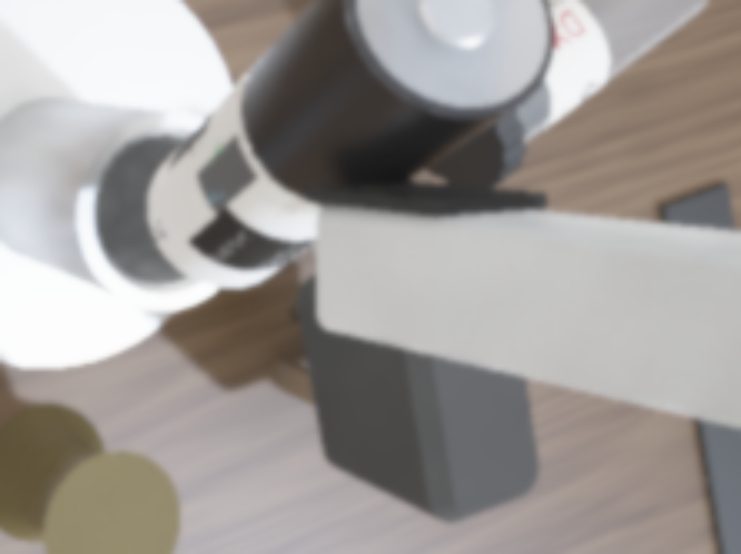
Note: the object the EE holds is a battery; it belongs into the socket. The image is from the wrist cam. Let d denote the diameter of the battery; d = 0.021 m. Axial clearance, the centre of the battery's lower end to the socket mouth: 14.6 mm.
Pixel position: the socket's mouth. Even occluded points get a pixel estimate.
(168, 210)
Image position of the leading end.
(219, 214)
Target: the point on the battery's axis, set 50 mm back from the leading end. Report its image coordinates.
(365, 88)
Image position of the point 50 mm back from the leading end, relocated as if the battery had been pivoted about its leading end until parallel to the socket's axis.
(461, 276)
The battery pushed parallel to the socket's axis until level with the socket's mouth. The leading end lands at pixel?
(169, 202)
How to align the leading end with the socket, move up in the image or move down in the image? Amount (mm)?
down, 1.3 mm
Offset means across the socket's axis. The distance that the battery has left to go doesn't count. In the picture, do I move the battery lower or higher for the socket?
Move it lower in the picture.
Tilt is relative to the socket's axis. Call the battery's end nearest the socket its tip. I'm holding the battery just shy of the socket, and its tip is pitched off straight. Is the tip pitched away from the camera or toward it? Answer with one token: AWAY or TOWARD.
AWAY
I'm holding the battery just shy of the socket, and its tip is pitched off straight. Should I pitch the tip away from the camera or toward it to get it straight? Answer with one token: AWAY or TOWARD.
TOWARD
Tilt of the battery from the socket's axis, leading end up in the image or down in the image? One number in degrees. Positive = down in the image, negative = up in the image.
19.8
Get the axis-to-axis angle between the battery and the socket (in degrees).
25.9 deg
